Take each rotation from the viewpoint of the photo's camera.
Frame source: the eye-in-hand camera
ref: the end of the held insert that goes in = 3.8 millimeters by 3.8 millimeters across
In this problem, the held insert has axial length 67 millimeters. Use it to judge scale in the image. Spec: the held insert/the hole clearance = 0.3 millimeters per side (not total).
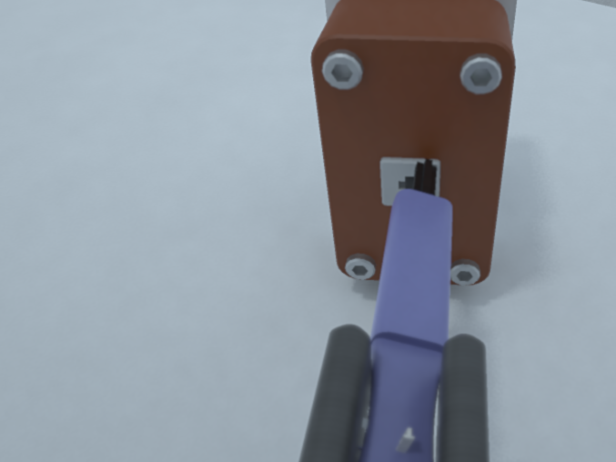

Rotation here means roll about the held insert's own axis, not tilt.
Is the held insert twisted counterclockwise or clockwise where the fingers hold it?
Clockwise
